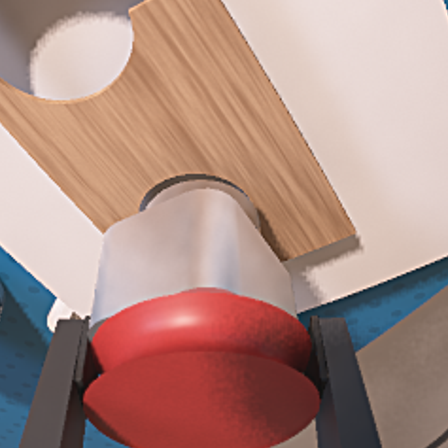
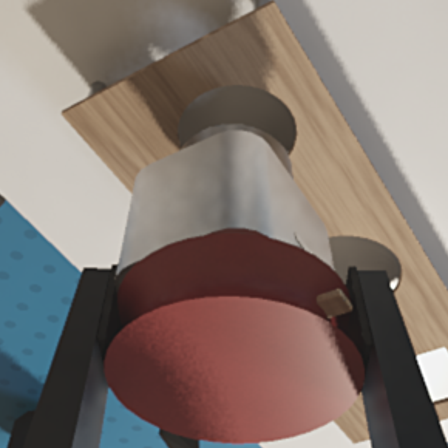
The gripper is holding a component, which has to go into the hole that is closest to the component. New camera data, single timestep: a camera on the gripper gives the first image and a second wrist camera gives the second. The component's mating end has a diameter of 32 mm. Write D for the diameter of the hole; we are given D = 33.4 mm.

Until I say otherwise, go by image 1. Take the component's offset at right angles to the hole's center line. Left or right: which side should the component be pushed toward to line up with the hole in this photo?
left
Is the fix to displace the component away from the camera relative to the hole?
Yes
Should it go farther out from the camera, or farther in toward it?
Farther out from the camera, 5.5 mm.
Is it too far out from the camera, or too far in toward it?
Too far in toward the camera, 5.5 mm.
